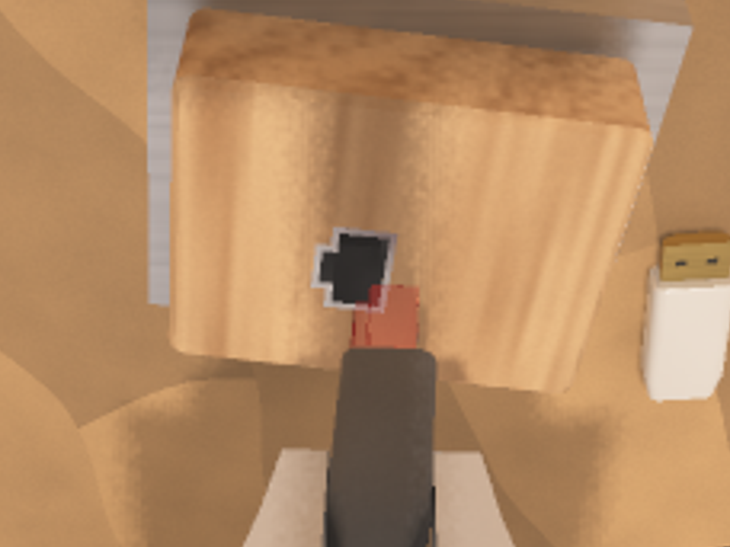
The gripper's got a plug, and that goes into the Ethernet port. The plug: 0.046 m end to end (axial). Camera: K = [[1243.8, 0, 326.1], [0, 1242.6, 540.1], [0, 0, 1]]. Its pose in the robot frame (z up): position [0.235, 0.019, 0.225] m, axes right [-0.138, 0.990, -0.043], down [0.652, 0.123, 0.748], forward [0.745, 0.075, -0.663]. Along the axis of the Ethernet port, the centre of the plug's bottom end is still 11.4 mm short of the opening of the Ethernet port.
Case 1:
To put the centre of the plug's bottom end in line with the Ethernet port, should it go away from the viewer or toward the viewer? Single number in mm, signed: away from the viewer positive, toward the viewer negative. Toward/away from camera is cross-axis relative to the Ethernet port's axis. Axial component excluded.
1

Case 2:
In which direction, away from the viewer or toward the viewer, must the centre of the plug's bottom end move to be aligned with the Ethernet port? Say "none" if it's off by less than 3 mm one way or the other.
none

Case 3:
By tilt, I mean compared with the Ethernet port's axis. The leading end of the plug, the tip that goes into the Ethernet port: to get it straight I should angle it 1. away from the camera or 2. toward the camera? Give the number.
1

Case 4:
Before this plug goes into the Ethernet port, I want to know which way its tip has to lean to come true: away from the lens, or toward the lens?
Away from the lens

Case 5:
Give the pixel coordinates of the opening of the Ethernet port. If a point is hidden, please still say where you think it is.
(359, 270)

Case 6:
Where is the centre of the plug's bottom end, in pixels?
(394, 316)

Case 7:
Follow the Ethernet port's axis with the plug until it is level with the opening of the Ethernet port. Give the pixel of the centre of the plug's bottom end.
(394, 267)

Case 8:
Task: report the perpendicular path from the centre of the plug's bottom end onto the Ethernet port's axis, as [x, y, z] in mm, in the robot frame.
[1.4, -5.0, 0.0]

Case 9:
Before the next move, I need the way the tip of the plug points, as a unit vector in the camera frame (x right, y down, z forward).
[0.09, -0.78, 0.62]

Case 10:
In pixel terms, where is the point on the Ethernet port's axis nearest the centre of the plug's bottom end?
(357, 319)

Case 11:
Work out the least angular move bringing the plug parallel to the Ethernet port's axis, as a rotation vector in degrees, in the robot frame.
[-2, -3, 0]

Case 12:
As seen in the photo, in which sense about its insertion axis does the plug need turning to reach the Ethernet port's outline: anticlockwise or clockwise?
clockwise

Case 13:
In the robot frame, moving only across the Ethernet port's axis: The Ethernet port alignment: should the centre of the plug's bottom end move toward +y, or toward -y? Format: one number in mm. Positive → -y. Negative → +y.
5

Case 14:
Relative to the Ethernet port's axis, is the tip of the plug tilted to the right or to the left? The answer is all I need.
right

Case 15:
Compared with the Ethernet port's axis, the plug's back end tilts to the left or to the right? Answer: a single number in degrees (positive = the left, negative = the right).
2

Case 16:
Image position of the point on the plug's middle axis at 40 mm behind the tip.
(377, 537)

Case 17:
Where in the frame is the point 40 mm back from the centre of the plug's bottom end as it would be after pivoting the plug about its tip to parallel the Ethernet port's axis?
(392, 527)

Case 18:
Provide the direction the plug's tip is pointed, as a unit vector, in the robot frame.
[-0.06, 0.04, -1.00]
